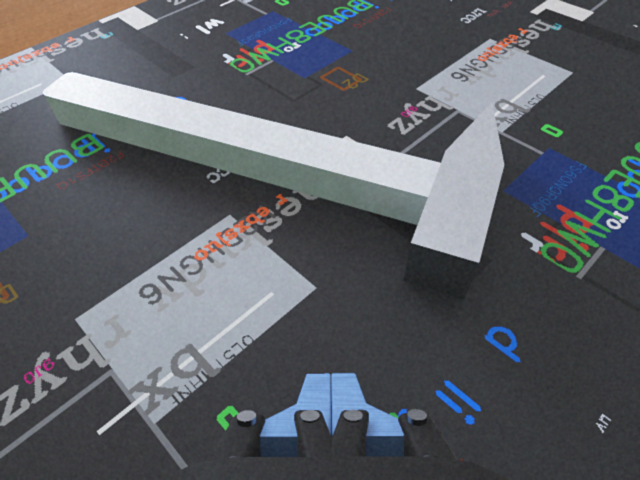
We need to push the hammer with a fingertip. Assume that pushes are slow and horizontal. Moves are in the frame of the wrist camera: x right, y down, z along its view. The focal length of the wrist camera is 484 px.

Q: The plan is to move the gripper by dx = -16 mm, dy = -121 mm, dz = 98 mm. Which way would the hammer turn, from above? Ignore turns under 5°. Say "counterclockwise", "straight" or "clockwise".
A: clockwise

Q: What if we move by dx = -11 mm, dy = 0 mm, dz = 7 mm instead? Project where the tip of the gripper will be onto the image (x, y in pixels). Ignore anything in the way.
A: (295, 389)
